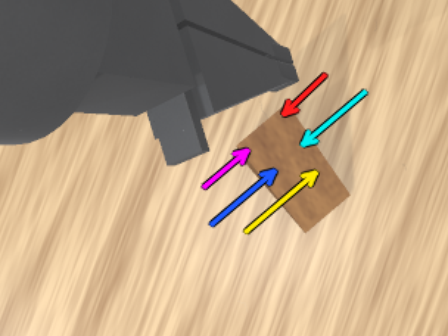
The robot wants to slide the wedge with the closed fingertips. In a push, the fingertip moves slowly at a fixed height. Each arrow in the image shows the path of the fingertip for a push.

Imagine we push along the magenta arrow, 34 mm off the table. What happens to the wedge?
It slides, and turns clockwise by about 15° (seen from above).
